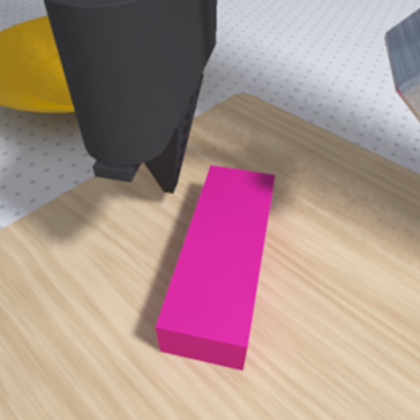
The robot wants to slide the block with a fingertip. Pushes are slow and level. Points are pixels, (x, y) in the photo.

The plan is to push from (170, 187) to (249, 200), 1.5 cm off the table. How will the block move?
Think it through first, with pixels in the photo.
In the photo, it goes mostly right.
The center of mass is at (224, 253).
The push's line passes above the center of mass.
Pushing right, above the center of mass, turns it clockwise.
Answer: It slides, and turns clockwise by about 25° (seen from above).
